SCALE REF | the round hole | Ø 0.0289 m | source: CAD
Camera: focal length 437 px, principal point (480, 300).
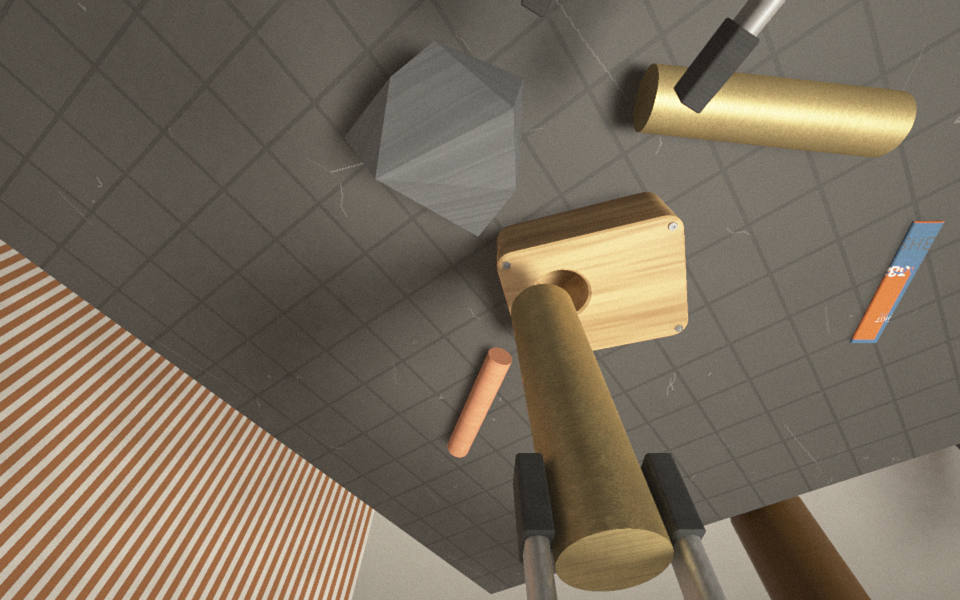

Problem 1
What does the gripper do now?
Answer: Tilt the held peg's tail end 4.2° left, pivoting on its leading end. Shift the held peg 10.5 mm right and 11.7 mm away from the camera. Then guide it straight in.
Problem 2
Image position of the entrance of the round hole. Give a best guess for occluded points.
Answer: (561, 295)
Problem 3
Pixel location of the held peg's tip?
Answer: (541, 310)
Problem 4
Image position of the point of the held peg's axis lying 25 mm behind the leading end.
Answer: (551, 344)
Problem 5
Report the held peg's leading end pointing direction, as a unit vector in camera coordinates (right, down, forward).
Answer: [-0.04, -0.53, 0.85]
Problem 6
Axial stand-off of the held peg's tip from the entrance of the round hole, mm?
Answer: 28.5 mm
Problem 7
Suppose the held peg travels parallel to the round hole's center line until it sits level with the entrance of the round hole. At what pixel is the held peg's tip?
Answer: (537, 280)
